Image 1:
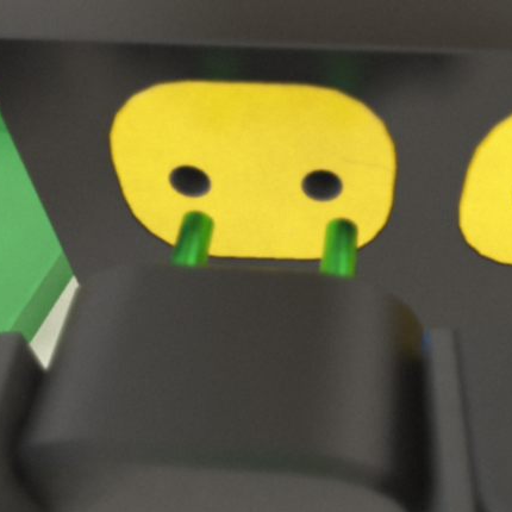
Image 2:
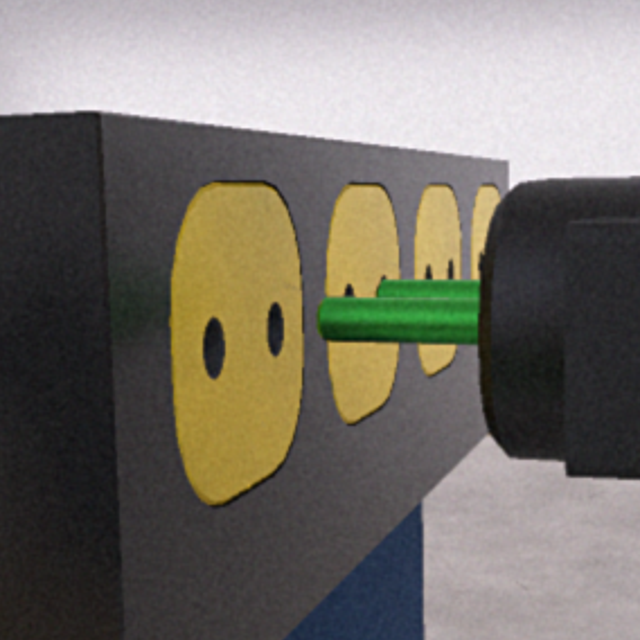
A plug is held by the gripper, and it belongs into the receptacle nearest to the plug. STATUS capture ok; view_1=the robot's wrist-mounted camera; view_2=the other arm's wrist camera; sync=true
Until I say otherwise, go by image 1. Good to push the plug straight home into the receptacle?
No. Tilt the plug's tail end 3 degrees right, pivoting on its leading end. Shift the plug 2.6 mm left and 3.3 mm away from the camera. Then guide it straight in.
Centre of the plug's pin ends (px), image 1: [270, 223]
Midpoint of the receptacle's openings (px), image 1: [256, 183]
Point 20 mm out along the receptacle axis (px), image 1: [242, 291]
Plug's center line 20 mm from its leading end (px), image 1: [248, 348]
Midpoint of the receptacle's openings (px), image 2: [246, 338]
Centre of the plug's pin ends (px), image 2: [352, 308]
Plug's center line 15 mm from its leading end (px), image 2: [496, 310]
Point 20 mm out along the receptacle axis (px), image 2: [437, 339]
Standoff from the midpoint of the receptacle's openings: 10.6 mm
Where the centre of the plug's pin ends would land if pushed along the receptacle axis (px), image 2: [255, 308]
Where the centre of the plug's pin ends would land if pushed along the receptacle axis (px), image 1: [276, 169]
